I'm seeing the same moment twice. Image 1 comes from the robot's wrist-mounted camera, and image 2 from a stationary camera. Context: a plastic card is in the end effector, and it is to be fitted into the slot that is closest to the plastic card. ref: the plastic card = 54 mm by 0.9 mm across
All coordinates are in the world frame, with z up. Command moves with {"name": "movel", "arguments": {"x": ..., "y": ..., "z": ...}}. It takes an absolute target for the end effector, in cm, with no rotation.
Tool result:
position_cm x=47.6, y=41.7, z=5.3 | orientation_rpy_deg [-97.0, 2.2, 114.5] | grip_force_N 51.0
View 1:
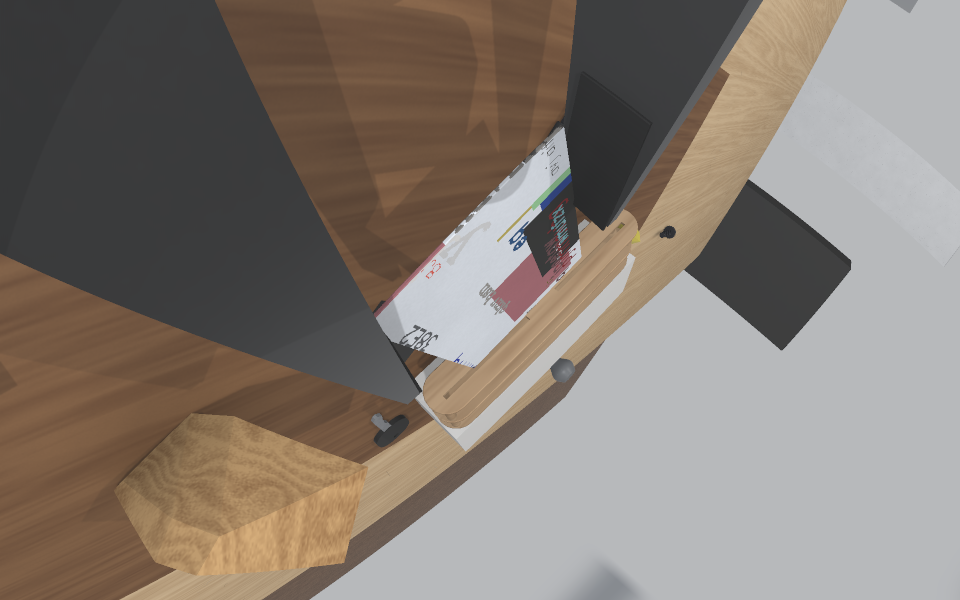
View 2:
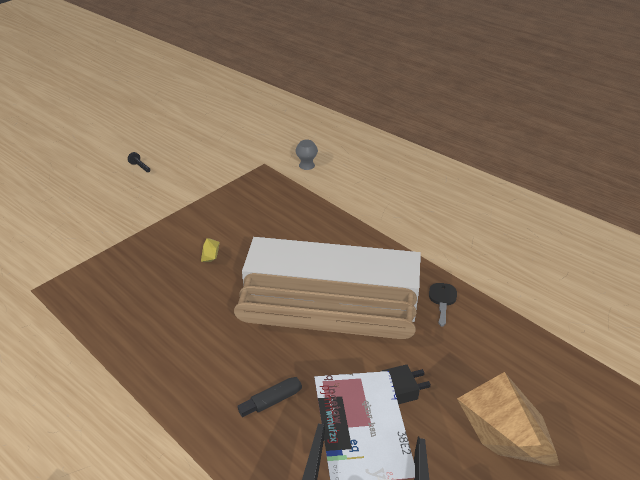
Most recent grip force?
51.0 N
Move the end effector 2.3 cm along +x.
{"name": "movel", "arguments": {"x": 49.9, "y": 41.7, "z": 5.3}}
